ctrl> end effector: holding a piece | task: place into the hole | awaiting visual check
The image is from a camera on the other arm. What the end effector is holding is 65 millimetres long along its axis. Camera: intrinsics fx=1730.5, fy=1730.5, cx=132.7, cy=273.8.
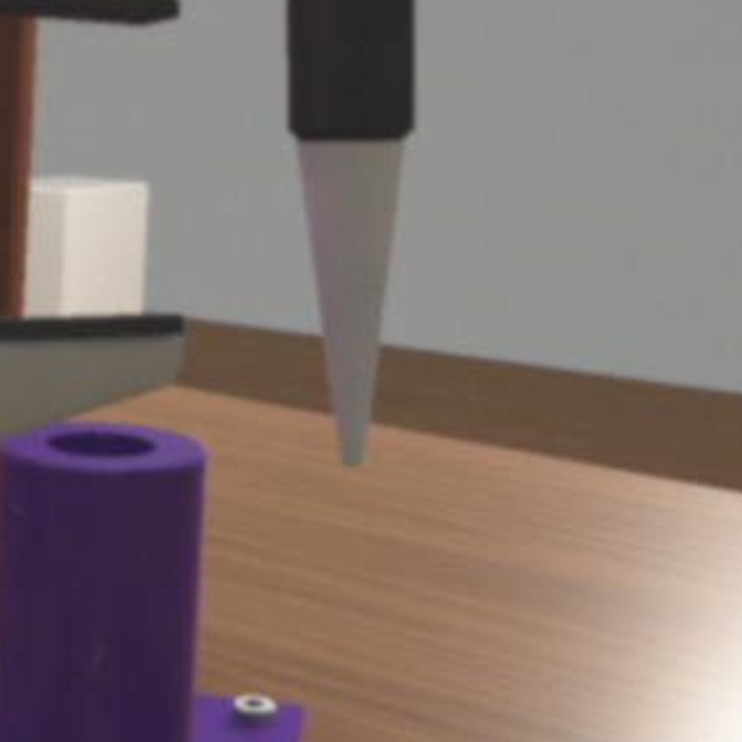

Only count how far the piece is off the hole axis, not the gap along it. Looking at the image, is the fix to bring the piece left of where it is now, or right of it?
The fix is to bring it left.
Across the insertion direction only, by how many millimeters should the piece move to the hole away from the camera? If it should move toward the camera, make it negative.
+7.3 mm
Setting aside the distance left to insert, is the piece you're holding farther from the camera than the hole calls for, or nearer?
Nearer
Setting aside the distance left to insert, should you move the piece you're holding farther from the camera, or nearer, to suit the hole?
Farther
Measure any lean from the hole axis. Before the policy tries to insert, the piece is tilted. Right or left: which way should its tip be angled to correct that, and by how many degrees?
Left, 3.7 degrees
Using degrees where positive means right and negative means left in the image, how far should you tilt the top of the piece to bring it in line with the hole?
3.7°
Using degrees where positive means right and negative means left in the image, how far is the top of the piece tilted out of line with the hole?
-3.7°
